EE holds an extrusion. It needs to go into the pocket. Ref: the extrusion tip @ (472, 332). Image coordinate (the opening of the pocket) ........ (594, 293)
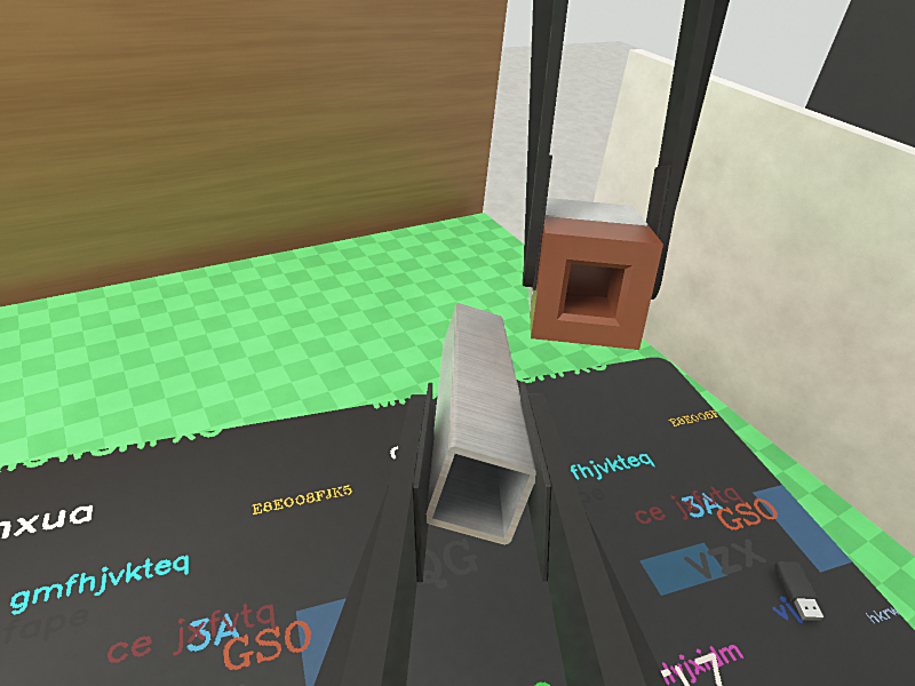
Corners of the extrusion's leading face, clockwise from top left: (456, 302), (504, 316), (488, 361), (441, 347)
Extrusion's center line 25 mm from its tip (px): (474, 359)
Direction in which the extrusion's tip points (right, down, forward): [0.01, -0.31, 0.95]
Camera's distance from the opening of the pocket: 18.4 cm
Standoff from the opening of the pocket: 1.4 mm
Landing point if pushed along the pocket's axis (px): (473, 330)
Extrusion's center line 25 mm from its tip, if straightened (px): (466, 369)
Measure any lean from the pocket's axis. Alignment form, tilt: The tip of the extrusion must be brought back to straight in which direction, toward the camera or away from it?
The tip must be brought back 6° toward the camera.
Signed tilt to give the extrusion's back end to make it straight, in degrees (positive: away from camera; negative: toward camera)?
+6°
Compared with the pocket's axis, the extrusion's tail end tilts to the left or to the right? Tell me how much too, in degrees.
5 degrees right
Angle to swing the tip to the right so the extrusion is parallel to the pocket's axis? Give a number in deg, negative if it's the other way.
5
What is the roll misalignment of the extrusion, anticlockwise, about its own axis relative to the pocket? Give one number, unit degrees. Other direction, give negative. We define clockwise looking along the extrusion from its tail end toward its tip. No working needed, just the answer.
-13
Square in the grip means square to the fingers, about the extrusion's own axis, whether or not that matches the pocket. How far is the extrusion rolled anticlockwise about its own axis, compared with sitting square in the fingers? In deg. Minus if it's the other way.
-18
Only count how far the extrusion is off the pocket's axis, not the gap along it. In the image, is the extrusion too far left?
Yes
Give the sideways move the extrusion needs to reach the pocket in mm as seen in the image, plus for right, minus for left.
+36.5 mm
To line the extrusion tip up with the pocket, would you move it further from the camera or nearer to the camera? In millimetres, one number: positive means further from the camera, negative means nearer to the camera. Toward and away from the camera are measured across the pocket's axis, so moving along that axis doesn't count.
-9.6
